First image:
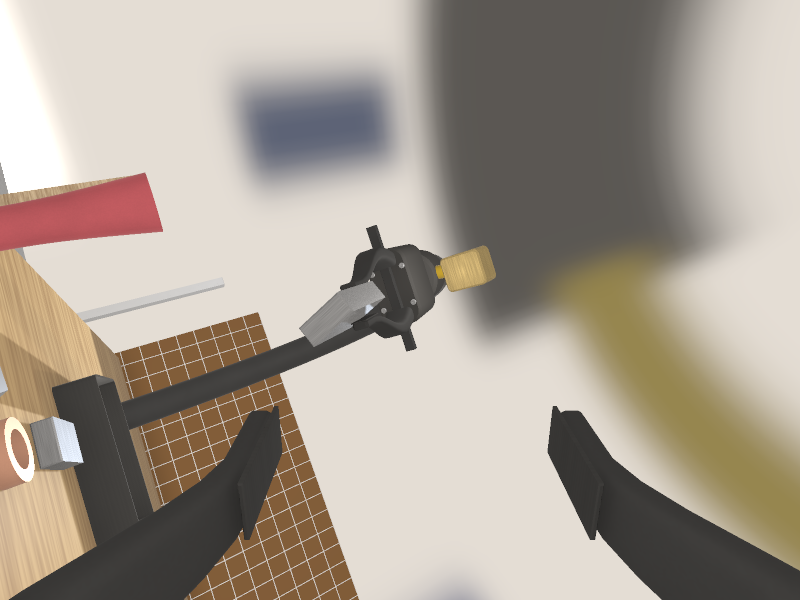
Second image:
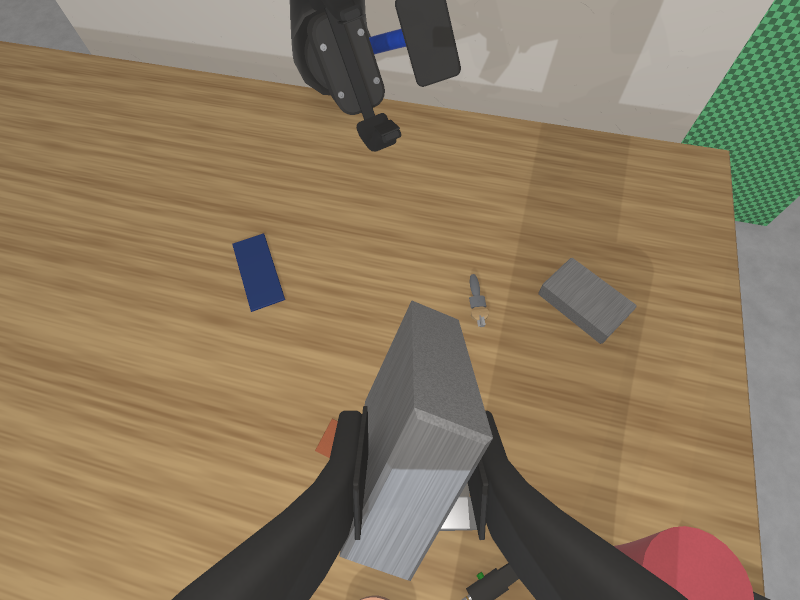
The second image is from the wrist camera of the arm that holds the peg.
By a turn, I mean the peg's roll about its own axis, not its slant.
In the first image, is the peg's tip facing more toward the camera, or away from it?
toward
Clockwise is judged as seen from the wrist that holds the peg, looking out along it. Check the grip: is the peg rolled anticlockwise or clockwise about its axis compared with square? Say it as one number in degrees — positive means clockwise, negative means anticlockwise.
+23
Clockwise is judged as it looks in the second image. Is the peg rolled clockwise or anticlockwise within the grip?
clockwise
